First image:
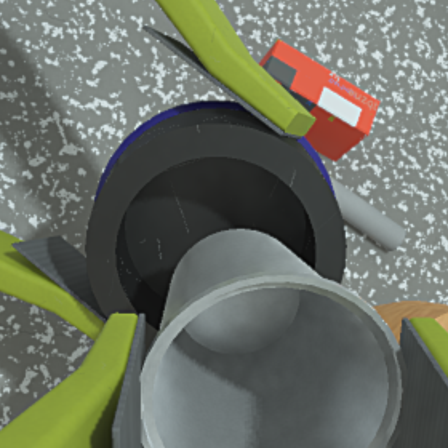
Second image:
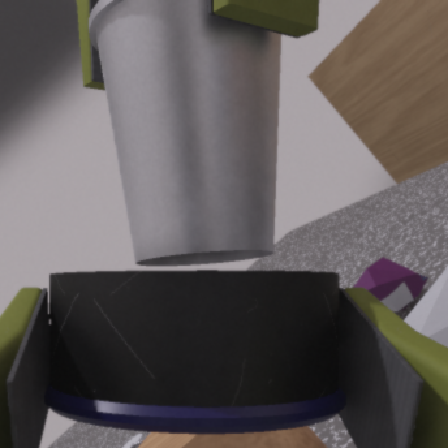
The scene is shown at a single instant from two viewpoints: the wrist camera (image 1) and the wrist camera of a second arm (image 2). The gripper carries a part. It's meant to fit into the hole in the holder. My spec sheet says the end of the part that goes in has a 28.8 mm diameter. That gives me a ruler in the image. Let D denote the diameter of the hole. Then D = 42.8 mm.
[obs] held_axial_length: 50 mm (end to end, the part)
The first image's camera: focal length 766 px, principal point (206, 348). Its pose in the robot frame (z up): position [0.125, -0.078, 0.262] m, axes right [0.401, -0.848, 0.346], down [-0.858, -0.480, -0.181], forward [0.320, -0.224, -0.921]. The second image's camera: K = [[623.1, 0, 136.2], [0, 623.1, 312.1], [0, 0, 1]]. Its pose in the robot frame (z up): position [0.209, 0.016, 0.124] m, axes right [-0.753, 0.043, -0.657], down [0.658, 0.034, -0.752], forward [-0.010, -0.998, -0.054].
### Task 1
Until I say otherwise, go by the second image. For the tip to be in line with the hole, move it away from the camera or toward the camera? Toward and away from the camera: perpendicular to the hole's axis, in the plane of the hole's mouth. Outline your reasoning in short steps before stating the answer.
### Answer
The second image: tip at (203, 258), hole at (191, 274)
The first image: tip at (237, 295), hole at (215, 257)
Let g be the gap along the axis, d the offset away from the second image's camera, and s the offset to the right in the second image
s ≈ 2.5 mm
In the second image it looks 3.3 mm out along the axis: 1.0 g - 0.03 d = 3.3
In the first image it looks 4.4 mm across the axis (right is positive): 0.75 d - 0.67 s = 4.4
Solving: g = 3.5 mm, d = 8.1 mm
Answer: Toward
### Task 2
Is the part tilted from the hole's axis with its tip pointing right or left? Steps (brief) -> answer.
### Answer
Tip at (203, 258)
50 mm back along its center line: (187, 22)
If it were straight, that would be at (204, 17)
The difference has a component of 17.2 px left
At about 4.8 px/mm, that's 17.2 / 4.8 = 3.6 mm
Its tail end leans asin(3.6 / 50) = 4° that way, so its tip points right
Answer: Right
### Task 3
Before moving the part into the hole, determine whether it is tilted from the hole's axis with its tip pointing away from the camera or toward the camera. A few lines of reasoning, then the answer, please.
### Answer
Tip at (203, 258)
50 mm back along its center line: (187, 22)
If it were straight, that would be at (204, 17)
The difference has a component of 3.9 px away from the camera
At about 2.07 px/mm, that's 3.9 / 2.07 = 1.9 mm
Its tail end leans asin(1.9 / 50) = 2° that way, so its tip points toward the camera
Answer: Toward
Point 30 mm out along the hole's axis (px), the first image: (217, 312)
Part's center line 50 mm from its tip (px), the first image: (272, 404)
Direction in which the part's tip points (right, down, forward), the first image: [-0.07, -0.40, 0.91]
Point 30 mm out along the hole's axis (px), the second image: (192, 121)
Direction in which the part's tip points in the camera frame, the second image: [0.07, 1.00, -0.01]
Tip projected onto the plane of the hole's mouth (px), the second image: (203, 275)
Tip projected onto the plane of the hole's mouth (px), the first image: (236, 289)
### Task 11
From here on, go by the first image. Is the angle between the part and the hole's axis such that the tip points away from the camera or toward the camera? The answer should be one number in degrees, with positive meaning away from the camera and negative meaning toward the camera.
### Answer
+1
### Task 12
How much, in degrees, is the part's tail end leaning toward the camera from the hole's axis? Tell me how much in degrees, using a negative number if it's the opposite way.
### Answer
+1
